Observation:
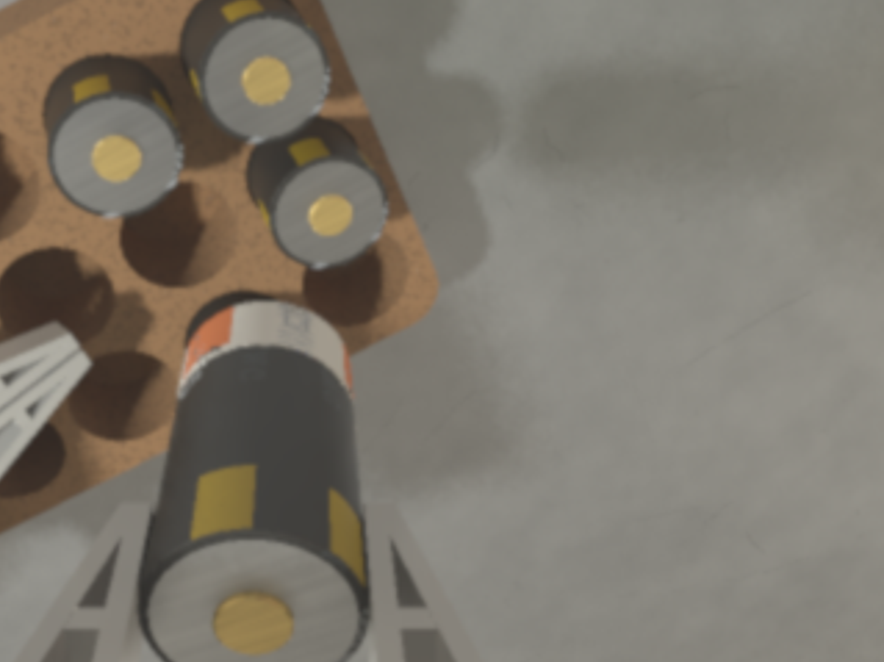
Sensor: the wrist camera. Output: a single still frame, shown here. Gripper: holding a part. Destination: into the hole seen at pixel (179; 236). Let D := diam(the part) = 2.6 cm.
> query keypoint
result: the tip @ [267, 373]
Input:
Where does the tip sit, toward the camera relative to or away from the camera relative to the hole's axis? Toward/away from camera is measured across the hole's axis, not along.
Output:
toward
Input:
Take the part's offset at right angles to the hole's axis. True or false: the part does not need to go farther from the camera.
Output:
False
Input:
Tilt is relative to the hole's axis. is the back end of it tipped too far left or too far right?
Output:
left
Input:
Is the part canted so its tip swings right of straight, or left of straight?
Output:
Right
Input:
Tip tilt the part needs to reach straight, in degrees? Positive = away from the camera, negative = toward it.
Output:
-4°
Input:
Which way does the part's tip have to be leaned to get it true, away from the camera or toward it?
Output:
Toward
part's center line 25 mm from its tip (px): [261, 475]
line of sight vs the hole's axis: 26 degrees
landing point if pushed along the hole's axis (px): [196, 176]
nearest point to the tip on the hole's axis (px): [239, 450]
